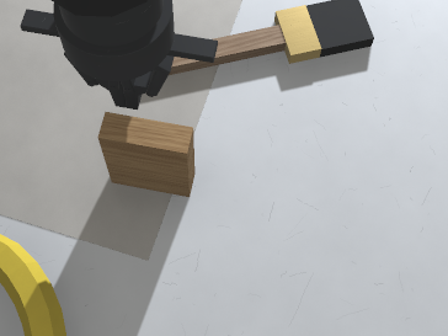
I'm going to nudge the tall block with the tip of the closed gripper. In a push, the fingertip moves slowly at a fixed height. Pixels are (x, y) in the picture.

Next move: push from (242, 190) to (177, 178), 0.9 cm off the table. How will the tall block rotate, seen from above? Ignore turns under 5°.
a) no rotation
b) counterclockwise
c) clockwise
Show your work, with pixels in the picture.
In the picture, it goes mostly left.
The center of mass is at (149, 156). Projected to the push's height, it's at (152, 173).
The push's line passes through the center of mass.
Pushing left, through the center of mass, slides it with almost no turn.
Answer: a
